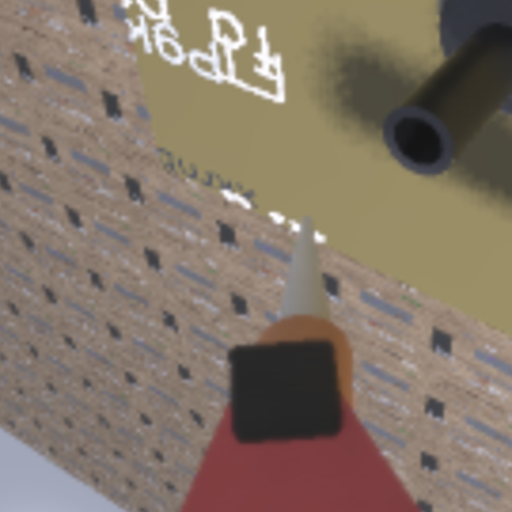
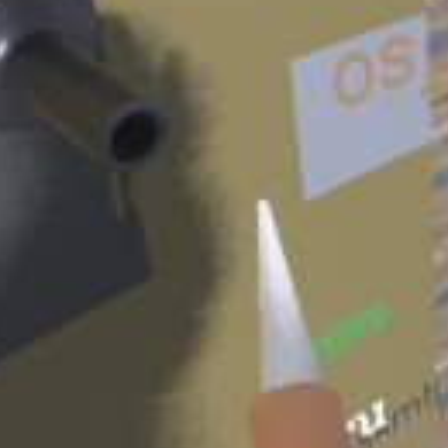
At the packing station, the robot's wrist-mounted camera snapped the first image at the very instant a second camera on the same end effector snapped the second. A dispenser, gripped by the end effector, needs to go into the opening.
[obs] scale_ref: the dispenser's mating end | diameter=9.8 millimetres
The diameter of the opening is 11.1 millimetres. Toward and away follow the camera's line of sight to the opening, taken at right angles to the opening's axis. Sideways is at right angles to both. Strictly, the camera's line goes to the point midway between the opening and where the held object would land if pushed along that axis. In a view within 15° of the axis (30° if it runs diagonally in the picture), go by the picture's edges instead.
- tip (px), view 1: (306, 220)
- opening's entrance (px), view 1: (418, 141)
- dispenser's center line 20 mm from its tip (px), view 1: (305, 280)
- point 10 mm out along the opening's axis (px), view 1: (393, 166)
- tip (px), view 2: (262, 204)
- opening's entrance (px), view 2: (134, 136)
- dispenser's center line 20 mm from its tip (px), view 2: (277, 297)
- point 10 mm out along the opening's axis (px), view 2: (163, 158)
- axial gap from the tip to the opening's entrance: 33 mm
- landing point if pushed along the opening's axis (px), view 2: (156, 127)
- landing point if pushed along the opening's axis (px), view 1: (395, 132)
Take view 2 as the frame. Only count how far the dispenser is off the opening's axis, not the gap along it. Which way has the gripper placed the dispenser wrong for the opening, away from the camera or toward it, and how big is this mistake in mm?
Away from the camera, 3 mm.
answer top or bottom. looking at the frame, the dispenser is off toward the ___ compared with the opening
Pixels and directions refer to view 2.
top
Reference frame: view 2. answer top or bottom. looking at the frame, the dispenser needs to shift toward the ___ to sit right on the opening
bottom
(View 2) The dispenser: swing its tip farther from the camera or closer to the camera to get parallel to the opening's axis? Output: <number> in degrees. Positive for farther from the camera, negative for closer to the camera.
-10
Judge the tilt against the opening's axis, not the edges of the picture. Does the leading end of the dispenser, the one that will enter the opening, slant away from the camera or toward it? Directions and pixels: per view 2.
away
